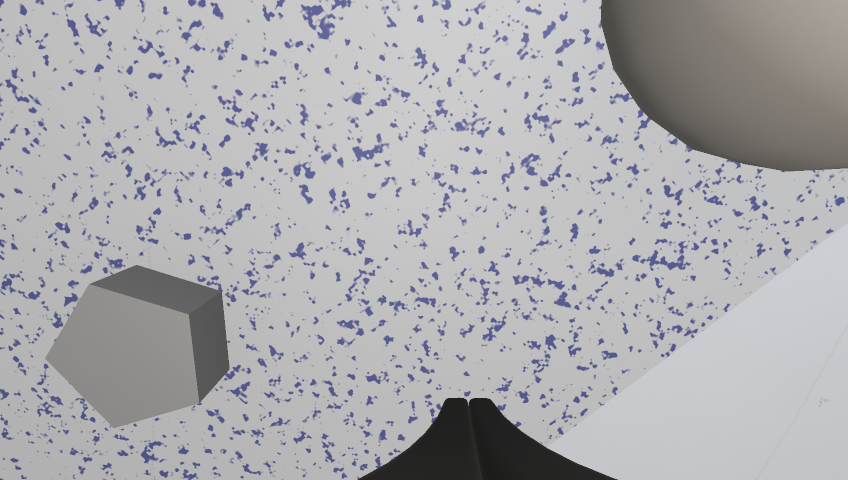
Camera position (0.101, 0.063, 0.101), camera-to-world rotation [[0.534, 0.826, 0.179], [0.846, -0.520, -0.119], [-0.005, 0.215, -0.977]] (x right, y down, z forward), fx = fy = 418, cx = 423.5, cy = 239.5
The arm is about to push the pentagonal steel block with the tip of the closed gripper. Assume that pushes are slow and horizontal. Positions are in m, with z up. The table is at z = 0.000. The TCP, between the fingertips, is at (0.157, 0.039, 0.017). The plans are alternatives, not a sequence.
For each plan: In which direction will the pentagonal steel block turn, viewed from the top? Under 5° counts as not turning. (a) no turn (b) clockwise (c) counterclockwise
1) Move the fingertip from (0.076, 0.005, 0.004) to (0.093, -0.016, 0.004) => c
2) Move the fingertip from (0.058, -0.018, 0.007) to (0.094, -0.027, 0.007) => c
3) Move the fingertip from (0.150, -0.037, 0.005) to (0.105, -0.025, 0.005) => b
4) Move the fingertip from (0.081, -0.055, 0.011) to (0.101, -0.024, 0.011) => a
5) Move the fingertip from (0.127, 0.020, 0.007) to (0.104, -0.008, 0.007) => c
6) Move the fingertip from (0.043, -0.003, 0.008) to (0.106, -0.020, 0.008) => a
